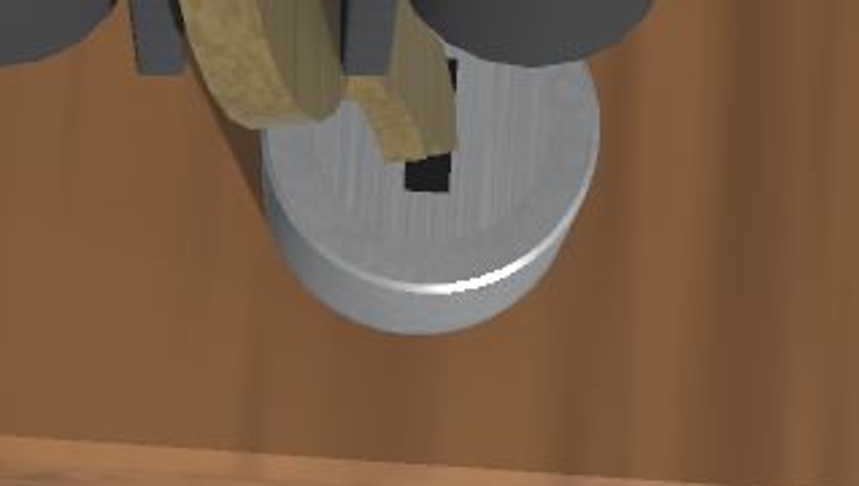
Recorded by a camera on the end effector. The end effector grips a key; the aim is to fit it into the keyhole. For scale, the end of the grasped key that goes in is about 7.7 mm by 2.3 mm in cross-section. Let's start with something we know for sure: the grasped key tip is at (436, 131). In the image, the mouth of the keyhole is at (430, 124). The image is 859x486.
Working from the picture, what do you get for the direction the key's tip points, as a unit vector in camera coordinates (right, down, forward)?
[0.31, 0.12, 0.94]

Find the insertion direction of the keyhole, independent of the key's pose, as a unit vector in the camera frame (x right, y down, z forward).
[0.01, 0.08, 1.00]

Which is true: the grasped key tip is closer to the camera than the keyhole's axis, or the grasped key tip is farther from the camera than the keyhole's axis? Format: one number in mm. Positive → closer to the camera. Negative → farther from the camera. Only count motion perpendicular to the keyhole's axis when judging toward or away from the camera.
+1.2

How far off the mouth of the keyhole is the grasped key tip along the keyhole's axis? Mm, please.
3.0 mm

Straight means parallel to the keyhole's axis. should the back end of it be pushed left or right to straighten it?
right

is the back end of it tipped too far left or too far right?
left

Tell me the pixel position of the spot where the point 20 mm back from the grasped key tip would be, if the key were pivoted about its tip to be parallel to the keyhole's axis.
(462, 17)

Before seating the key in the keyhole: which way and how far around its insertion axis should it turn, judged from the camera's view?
clockwise 4°

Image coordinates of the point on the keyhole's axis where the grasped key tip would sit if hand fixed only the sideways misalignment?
(433, 109)

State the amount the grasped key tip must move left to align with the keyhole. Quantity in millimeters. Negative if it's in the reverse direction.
+0.4

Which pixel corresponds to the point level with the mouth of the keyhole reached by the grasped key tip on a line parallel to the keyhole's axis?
(433, 145)
